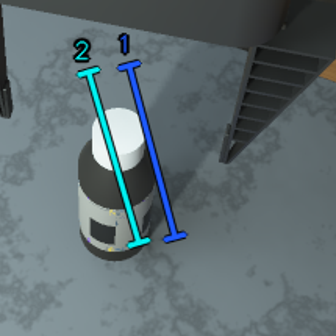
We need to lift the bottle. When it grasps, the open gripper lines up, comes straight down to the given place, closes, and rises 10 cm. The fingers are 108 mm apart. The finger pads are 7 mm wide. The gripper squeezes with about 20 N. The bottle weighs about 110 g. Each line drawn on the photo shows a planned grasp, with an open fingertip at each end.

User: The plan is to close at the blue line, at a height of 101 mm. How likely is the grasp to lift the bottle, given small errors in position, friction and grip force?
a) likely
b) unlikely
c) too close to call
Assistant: b
